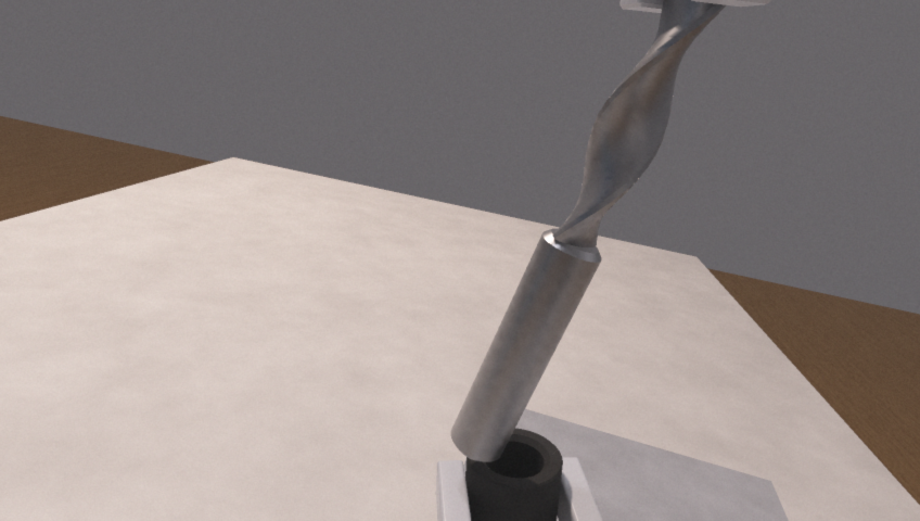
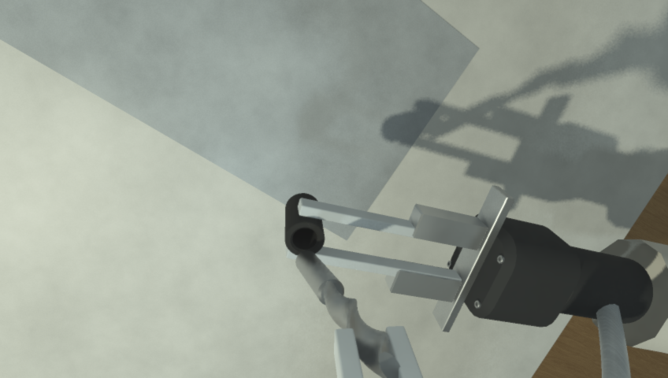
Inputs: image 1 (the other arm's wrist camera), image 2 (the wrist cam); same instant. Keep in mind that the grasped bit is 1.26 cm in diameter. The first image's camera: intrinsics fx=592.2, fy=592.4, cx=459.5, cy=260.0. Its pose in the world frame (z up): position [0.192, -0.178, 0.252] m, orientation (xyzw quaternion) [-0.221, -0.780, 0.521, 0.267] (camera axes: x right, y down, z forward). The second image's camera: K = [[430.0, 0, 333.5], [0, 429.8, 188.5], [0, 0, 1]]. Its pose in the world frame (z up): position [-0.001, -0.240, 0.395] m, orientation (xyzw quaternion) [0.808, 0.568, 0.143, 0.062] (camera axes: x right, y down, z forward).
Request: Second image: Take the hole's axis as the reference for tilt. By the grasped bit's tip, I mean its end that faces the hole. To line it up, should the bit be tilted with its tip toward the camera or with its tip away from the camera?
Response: Tilt it 16° with its tip toward the camera.

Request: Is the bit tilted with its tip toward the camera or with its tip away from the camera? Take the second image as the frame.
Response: It's tilted 16° with its tip away from the camera.

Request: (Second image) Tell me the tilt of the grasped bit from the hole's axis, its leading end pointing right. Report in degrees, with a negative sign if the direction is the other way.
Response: -11

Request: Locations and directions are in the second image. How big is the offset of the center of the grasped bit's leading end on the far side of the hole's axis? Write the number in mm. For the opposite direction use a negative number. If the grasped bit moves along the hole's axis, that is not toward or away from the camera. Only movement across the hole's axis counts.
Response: +10.6

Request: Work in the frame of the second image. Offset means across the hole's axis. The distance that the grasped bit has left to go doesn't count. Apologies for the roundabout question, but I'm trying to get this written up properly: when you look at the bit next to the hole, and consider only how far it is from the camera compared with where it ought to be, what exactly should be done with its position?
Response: Move it closer to the camera

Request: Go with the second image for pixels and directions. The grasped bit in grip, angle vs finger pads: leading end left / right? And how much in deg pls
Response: 10° left

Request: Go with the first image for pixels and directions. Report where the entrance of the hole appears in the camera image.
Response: (514, 454)

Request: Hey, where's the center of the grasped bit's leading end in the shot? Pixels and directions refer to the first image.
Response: (474, 445)

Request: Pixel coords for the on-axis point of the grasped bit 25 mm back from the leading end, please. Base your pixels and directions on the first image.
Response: (517, 357)

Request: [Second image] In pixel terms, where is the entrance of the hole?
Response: (304, 239)

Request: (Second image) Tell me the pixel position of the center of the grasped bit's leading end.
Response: (306, 260)

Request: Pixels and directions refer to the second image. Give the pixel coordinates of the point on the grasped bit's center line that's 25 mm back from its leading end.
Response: (316, 274)

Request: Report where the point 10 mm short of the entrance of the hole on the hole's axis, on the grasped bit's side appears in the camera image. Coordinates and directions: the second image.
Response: (305, 249)

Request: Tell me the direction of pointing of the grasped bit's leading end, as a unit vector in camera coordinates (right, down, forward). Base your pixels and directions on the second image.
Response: [-0.28, -0.12, 0.95]

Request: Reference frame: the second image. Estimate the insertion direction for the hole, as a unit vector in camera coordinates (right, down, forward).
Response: [-0.10, -0.39, 0.91]

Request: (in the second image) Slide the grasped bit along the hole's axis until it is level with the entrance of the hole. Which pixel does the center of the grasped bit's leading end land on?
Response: (305, 255)

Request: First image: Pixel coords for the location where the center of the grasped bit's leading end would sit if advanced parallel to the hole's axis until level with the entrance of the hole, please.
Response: (473, 464)

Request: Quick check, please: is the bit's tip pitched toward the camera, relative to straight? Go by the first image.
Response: No

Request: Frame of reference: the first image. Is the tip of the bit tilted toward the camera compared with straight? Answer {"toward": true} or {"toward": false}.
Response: {"toward": false}
